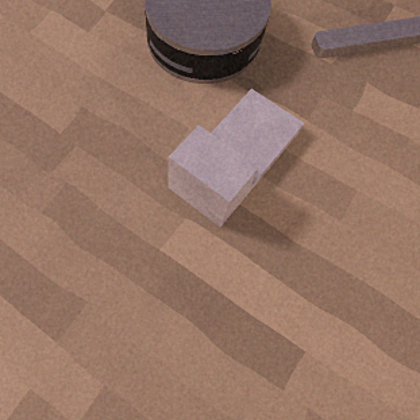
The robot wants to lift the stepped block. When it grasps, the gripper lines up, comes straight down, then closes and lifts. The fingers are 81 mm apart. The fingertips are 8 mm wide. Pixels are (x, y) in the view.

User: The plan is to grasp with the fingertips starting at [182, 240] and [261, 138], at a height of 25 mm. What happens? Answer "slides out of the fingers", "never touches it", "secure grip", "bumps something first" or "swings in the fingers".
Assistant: secure grip
